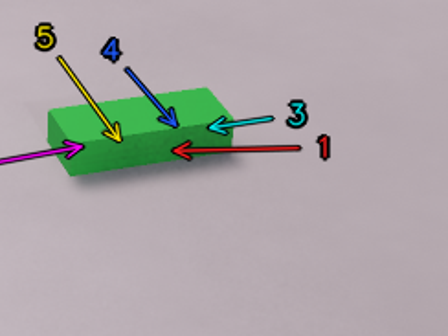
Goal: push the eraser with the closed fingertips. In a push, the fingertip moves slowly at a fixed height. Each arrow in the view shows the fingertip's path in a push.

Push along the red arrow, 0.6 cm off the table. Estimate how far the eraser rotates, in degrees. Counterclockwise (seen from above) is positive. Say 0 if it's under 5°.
0
